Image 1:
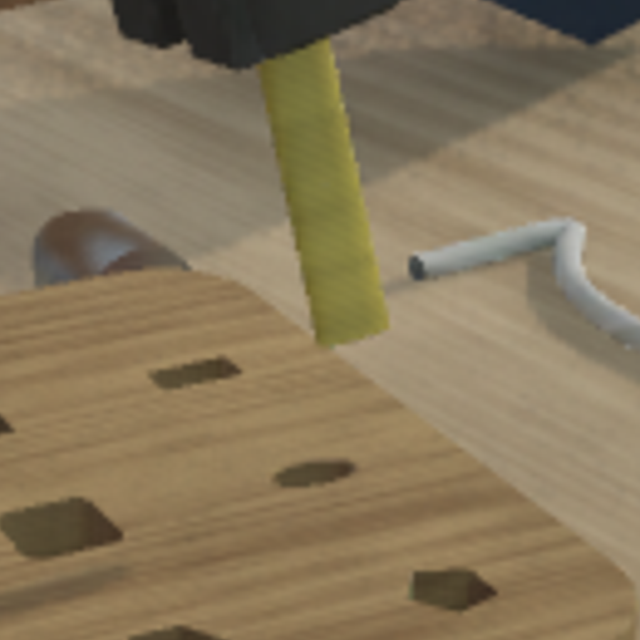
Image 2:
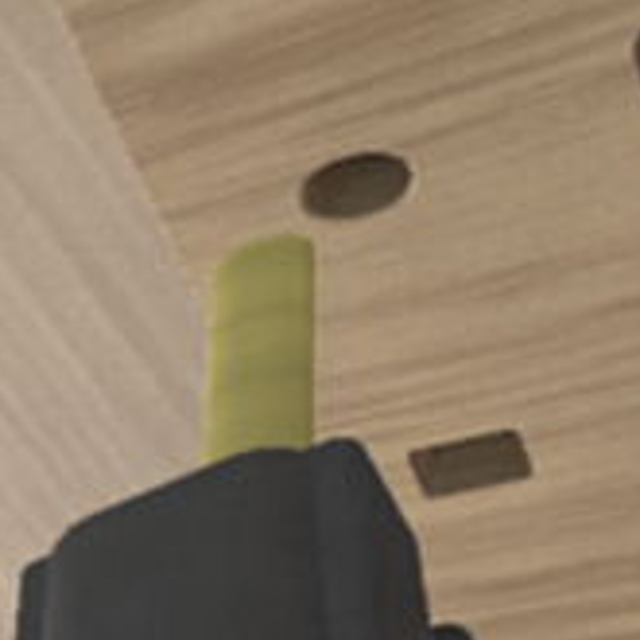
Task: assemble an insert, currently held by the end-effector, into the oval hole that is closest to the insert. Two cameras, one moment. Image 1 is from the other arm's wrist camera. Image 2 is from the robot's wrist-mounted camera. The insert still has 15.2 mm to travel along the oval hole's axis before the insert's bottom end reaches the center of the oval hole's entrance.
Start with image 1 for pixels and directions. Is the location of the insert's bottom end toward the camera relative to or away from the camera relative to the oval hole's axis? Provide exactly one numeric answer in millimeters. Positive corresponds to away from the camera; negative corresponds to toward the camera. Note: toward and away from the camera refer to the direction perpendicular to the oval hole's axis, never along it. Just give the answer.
-1.9
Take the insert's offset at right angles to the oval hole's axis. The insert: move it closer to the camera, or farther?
Farther
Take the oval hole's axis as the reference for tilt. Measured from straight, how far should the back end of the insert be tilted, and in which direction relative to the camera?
12°, toward the camera
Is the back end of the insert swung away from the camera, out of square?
Yes
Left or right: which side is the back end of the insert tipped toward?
Left
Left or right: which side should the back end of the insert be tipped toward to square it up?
Right
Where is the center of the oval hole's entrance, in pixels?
(311, 471)
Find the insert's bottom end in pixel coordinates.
(354, 337)
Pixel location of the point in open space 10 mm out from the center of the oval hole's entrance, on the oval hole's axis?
(311, 378)
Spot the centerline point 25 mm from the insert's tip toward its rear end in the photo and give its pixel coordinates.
(298, 79)
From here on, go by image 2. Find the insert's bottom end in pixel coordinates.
(262, 259)
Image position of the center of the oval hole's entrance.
(356, 188)
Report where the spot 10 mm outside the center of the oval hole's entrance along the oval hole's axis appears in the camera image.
(331, 255)
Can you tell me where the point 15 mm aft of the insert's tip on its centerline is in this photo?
(258, 425)
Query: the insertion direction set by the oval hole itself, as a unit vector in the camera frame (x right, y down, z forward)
[0.27, -0.63, 0.73]
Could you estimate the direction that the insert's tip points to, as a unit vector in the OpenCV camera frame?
[0.07, -0.80, 0.60]
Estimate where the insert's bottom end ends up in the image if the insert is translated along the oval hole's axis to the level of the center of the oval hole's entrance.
(306, 156)
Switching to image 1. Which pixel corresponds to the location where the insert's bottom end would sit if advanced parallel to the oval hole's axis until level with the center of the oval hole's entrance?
(353, 481)
